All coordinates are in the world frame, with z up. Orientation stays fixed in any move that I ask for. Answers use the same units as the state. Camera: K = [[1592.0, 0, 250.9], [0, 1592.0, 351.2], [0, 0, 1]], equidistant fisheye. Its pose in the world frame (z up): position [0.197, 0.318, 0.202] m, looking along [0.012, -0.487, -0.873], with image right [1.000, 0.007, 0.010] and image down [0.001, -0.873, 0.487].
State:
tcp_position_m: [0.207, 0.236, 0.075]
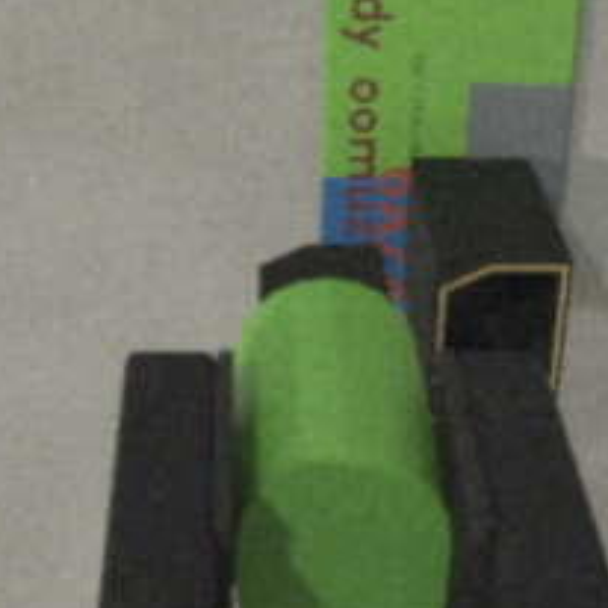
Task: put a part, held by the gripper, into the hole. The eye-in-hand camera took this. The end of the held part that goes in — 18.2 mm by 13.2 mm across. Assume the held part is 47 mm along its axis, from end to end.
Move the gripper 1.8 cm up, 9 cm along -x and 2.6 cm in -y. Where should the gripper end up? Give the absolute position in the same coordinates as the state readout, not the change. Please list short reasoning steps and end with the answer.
Now at [0.207, 0.236, 0.075]
Move by [-0.090, -0.026, 0.018]
x: 0.207 - 0.090 = 0.117
y: 0.236 - 0.026 = 0.210
z: 0.075 + 0.018 = 0.093
So: [0.117, 0.210, 0.093]
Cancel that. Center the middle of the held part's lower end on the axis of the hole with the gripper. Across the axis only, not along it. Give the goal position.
[0.230, 0.227, 0.075]
